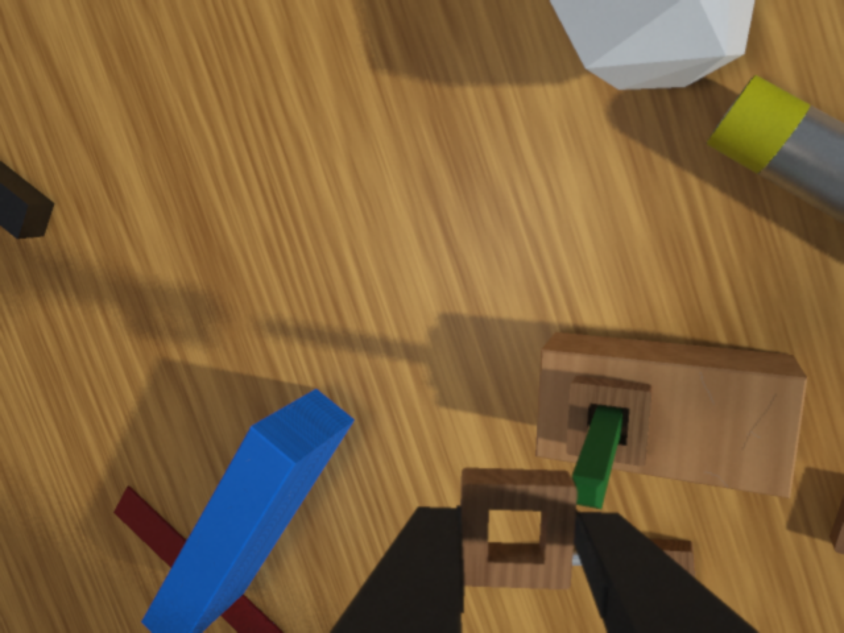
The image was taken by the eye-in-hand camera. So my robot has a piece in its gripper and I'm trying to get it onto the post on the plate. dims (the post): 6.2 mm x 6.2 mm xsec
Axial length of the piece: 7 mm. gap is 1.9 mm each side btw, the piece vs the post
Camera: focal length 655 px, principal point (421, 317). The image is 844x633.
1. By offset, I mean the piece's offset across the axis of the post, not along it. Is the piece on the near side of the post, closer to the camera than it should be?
No

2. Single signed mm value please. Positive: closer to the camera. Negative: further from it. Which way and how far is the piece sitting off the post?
-3.9

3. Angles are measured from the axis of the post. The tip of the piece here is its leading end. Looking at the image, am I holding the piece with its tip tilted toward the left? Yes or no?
Yes

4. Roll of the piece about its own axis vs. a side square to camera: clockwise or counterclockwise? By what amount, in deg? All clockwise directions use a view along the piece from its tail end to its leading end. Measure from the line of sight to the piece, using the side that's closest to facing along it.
clockwise, 13°

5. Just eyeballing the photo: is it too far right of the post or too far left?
It's too far left.

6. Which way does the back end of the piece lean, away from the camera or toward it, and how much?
Toward the camera, 6 degrees.

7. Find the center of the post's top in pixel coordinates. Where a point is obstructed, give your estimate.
(585, 494)

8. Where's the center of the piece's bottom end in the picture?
(513, 517)

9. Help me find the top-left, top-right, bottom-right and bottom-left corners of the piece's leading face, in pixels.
(461, 466), (570, 469), (563, 567), (458, 564)

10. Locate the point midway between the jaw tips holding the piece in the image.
(516, 520)

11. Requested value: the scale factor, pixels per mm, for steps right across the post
5.4

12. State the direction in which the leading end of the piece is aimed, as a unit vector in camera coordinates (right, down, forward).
[0.04, -0.20, 0.98]

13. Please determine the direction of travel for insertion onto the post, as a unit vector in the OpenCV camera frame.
[0.36, -0.19, 0.91]

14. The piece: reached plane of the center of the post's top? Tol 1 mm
no

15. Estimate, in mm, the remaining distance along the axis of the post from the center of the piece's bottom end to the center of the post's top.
12.7 mm

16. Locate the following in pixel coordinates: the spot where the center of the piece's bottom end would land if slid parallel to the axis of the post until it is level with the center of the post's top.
(528, 488)
